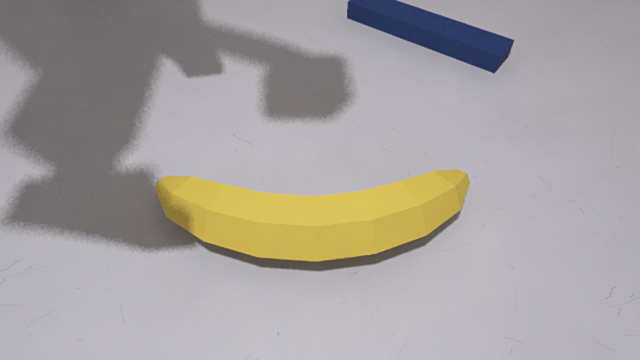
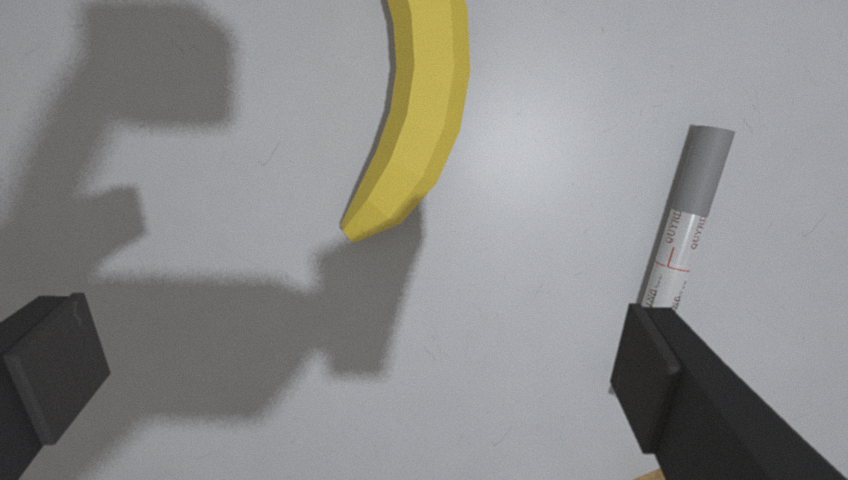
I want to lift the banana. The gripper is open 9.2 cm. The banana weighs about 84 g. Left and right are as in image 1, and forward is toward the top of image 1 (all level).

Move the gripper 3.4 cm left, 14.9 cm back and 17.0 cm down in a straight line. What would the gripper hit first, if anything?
The table
